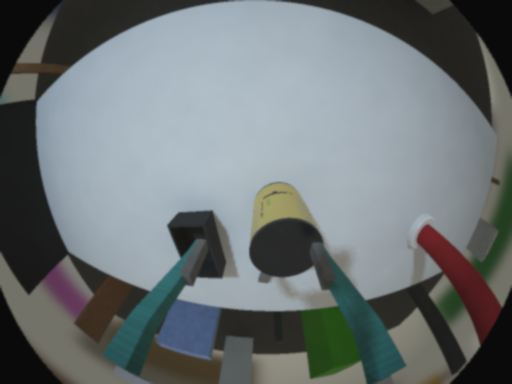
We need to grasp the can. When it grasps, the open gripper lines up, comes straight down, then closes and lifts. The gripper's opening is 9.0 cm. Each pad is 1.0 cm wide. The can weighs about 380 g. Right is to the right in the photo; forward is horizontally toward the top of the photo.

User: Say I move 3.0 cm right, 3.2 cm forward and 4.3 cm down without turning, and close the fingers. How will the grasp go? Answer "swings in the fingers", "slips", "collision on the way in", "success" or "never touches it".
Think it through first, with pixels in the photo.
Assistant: Open fingertips: (244, 193) and (331, 195)
Their height above the table: 8.0 cm
Way in: clear.
Between the pads: nothing. They close 0.7 cm to the side of it.
Answer: never touches it
